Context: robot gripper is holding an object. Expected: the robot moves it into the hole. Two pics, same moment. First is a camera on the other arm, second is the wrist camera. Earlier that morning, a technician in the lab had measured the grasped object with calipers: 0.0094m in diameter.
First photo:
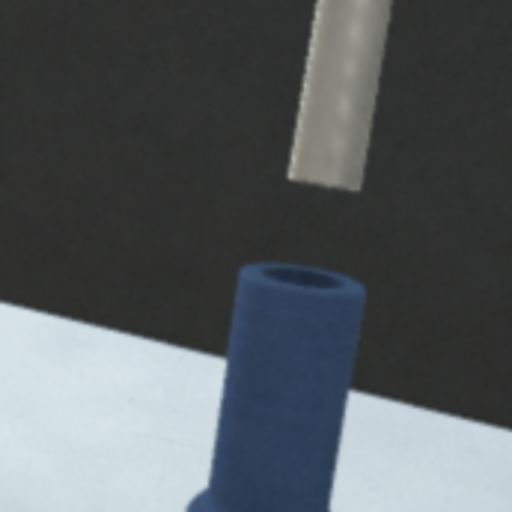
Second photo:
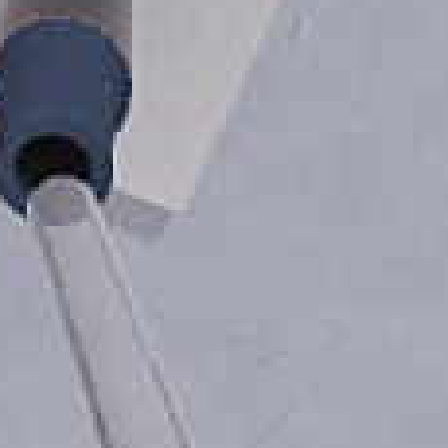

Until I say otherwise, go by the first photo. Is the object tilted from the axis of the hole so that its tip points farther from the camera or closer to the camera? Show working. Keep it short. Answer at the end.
If it were straight, the object would be seen about 83° from end-on
It's seen about 92° from end-on
Its back end leans 92 - 83 = 9° farther from the camera, so its tip points closer to the camera
Answer: closer
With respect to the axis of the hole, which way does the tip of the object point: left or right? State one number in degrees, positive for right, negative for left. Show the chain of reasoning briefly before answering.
Tip at [324, 184]
20 mm back along its center line: [348, 35]
If it were straight, that would be at [348, 33]
The difference has a component of 1.1 px right
At about 7.74 px/mm, that's 1.1 / 7.74 = 0.1 mm
Its back end leans asin(0.1 / 20) = 0° that way
Answer: 0
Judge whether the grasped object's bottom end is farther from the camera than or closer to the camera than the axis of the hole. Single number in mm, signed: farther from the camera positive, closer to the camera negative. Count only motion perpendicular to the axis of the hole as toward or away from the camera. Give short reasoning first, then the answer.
The first photo: tip at [324, 184], hole at [302, 277]
The second photo: tip at [62, 209], hole at [53, 171]
Let g be the gap along the axis, d the offset away from the first photo's camera, and s the offset to the right in the first photo
s ≈ 0.8 mm
In the first photo it looks 12.6 mm out along the axis: 0.98 g + 0.19 d = 12.6
In the second photo it looks 1.7 mm across the axis (right is positive): 0.97 d + 0.23 s = 1.7
Solving: g = 12.6 mm, d = 1.6 mm
Answer: 1.6
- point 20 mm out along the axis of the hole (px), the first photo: [326, 129]
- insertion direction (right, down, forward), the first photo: [-0.13, 0.98, 0.18]
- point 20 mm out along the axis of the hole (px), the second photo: [47, 226]
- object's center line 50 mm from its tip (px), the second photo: [118, 368]
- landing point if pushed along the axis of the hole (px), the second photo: [65, 176]
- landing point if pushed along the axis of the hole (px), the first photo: [309, 276]
